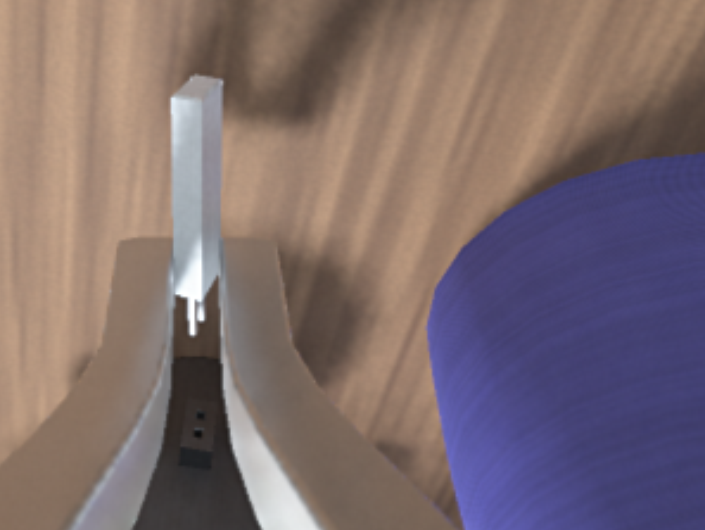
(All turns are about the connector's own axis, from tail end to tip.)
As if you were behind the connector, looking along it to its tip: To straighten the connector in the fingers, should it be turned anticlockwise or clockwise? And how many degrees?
Anticlockwise, 22°
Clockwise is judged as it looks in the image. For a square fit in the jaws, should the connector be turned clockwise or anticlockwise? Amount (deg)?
Anticlockwise, 22°
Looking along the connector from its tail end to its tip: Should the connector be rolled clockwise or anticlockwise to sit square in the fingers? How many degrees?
Anticlockwise, 22°
